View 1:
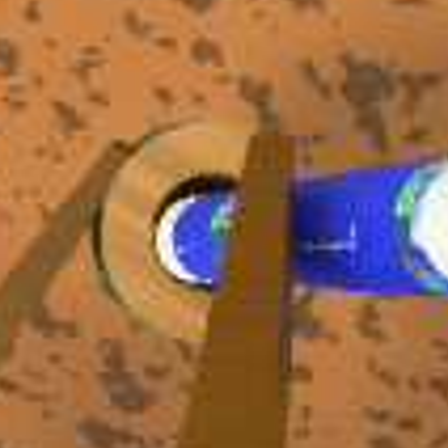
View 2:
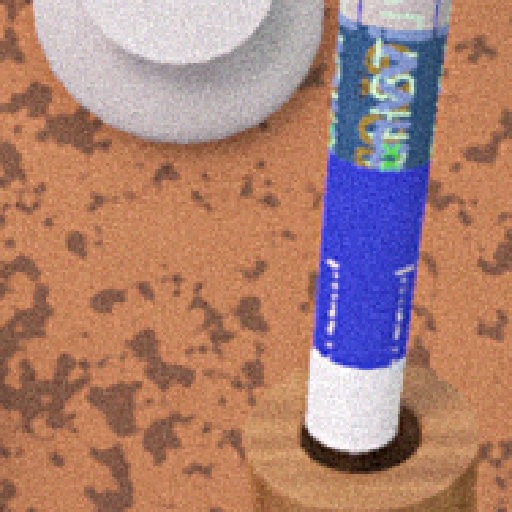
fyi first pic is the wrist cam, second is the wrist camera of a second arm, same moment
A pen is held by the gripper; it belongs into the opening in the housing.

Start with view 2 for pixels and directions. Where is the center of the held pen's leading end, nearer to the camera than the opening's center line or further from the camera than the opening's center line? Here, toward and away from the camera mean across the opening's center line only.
Nearer
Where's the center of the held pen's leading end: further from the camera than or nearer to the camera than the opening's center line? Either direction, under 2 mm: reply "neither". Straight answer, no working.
neither
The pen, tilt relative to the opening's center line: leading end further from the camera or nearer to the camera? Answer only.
Nearer
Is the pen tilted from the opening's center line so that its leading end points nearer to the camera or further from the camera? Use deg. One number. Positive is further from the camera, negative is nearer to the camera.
-6
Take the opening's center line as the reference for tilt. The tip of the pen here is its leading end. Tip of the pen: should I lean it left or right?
Right.
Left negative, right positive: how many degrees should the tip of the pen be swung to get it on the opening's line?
7°
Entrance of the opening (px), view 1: (212, 231)
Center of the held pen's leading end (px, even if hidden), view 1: (195, 239)
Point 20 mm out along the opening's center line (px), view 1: (222, 234)
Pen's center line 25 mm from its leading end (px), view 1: (252, 236)
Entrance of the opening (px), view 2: (361, 429)
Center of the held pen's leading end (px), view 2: (350, 433)
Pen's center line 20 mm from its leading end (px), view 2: (372, 230)
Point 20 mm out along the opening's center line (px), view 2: (355, 241)
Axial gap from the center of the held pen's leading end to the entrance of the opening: 0.9 mm
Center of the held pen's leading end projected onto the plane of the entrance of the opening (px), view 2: (350, 440)
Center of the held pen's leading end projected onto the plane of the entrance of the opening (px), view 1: (195, 238)
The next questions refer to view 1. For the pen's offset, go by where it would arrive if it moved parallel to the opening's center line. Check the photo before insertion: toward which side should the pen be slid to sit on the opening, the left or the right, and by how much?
The right, 1.6 mm
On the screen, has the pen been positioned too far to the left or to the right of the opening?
It has been positioned too far to the left.
